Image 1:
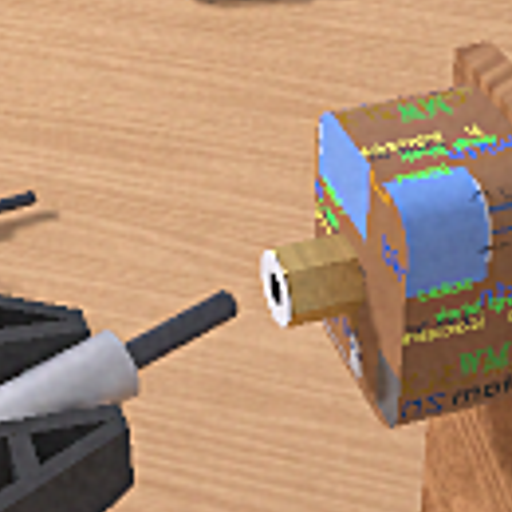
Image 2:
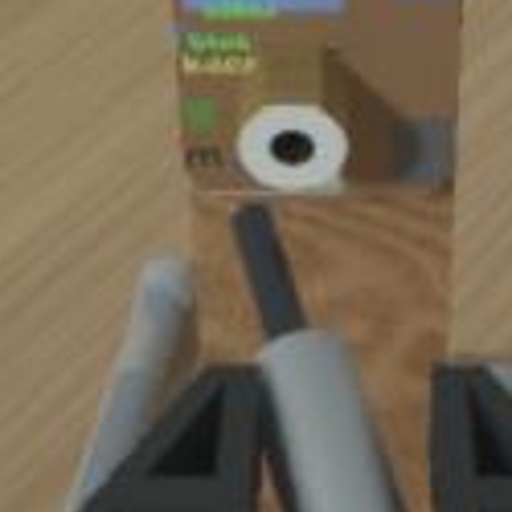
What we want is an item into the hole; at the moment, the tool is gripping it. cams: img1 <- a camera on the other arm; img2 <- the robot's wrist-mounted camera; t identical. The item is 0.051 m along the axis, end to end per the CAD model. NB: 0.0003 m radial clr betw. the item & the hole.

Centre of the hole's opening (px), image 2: (292,147)
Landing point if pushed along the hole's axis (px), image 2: (252,180)
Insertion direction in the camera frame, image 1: [0.96, -0.16, 0.22]
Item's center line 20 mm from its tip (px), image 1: (107,369)
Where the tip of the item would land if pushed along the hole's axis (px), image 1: (265,294)
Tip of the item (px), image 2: (249,213)
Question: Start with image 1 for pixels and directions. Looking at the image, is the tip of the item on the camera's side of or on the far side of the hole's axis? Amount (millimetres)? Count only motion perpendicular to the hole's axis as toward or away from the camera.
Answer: 5.6 mm to the far side
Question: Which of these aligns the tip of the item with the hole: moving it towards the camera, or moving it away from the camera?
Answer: Towards
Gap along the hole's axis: 4.7 mm
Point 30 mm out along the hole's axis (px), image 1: (56,337)
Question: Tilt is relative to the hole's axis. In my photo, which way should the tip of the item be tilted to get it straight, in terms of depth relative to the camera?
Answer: Toward the camera
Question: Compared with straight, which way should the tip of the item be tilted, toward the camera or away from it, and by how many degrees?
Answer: Toward the camera, 9°
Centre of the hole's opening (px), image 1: (275,288)
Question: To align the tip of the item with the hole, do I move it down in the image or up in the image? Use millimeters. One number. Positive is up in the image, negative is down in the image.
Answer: 0.4
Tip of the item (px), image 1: (232,301)
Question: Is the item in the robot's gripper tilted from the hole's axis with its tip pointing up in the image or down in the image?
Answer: Up
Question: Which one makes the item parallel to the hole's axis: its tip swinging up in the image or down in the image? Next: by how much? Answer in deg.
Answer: 14° down
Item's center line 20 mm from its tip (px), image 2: (304,387)
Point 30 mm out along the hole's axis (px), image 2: (280,397)
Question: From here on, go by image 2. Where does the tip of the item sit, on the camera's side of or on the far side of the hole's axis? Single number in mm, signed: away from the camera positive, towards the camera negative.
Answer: 4.3
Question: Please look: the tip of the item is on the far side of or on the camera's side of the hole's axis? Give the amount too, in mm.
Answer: 4.3 mm to the far side
